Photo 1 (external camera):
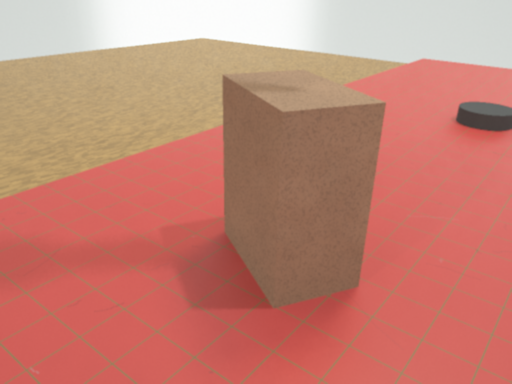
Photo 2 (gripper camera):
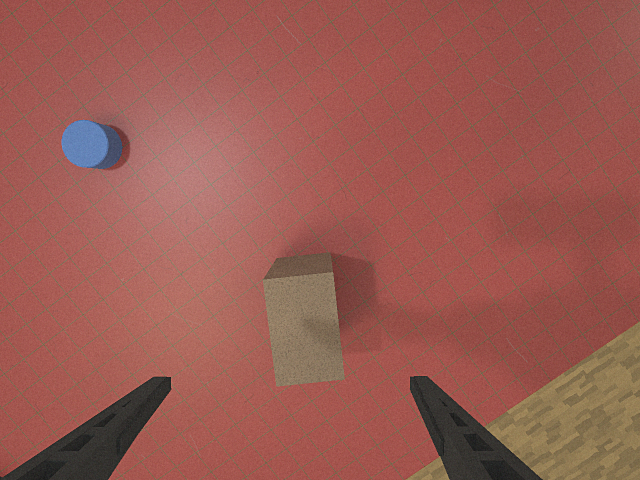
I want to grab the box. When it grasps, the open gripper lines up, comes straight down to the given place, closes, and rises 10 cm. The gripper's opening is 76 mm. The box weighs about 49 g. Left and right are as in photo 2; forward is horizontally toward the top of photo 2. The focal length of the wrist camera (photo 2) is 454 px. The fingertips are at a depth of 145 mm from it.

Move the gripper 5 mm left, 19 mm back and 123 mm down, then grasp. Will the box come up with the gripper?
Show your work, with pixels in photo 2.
Open fingertips: (232, 324) and (360, 324)
Their height above the table: 67 mm
Way in: clear.
The fingers overlap it by 13 mm from their tips.
Width at the pads: 40 mm
Once gripped, the pads press on it about 5° from head-on.
Weight: about 49 g
Center of mass: (306, 311), 2 mm horizontally from the middle of where it's gripped
The pads can hold that.
Answer: Yes.
